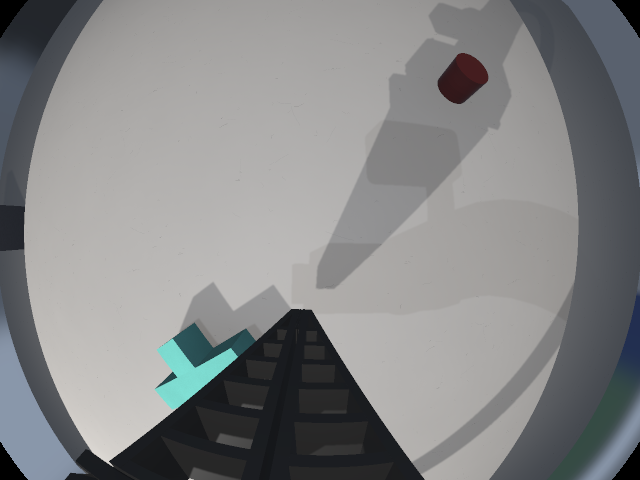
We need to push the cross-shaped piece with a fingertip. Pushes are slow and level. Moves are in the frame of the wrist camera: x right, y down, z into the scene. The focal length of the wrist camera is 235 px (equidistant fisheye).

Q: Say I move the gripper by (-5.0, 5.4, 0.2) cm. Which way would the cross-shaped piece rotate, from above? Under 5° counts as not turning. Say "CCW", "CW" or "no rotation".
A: CW
